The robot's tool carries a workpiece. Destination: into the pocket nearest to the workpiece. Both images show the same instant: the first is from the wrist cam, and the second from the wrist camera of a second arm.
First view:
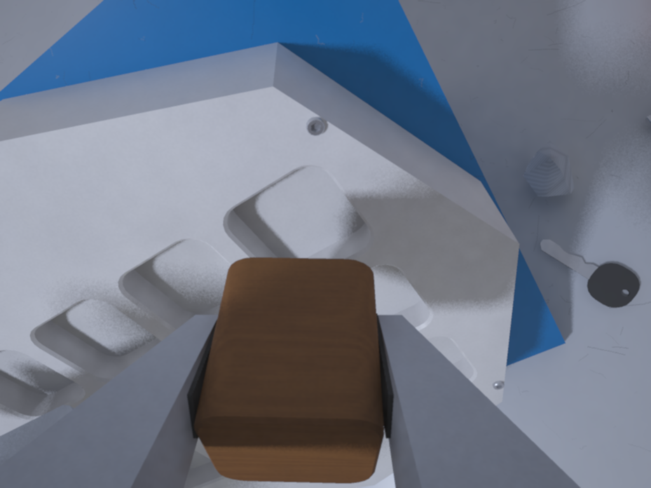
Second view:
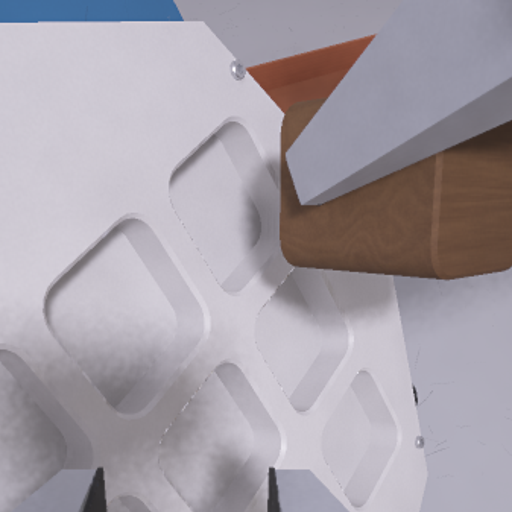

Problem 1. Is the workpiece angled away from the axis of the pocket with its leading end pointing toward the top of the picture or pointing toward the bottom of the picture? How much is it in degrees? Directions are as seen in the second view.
up, 8°

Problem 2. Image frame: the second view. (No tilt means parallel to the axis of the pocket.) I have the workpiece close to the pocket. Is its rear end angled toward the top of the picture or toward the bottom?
Bottom

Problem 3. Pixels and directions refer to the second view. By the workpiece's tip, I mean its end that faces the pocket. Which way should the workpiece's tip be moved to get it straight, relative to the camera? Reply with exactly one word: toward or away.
toward

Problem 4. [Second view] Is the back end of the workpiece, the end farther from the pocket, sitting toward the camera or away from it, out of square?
Toward the camera

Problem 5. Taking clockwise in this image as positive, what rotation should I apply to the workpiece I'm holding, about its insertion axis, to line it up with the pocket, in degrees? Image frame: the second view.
-33°

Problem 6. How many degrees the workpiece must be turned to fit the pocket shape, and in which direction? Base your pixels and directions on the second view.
33° counterclockwise

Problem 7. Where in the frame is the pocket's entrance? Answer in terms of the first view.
(300, 232)

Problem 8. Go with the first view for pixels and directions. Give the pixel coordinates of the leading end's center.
(302, 300)

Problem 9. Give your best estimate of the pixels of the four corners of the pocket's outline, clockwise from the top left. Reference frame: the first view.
(216, 220), (316, 159), (379, 243), (287, 290)

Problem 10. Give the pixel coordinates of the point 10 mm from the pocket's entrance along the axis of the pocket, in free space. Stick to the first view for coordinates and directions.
(300, 251)

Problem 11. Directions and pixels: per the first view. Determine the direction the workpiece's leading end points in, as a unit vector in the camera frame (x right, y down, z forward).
[0.02, -0.73, 0.68]

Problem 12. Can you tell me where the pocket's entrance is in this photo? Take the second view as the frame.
(237, 206)

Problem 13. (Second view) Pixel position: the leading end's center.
(330, 187)

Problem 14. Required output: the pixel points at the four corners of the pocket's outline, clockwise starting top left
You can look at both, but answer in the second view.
(162, 184), (241, 110), (298, 224), (233, 303)

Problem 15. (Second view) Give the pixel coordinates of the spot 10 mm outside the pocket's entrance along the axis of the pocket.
(264, 200)

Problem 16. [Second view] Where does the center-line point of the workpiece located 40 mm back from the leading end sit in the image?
(486, 182)

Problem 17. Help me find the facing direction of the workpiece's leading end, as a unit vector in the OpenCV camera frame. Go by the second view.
[-0.66, -0.17, 0.73]

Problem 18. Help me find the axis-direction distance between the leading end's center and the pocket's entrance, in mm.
31 mm

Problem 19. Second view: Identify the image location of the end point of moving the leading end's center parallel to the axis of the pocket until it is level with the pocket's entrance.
(238, 206)

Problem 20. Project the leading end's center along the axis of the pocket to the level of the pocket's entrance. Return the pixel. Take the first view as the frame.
(301, 232)
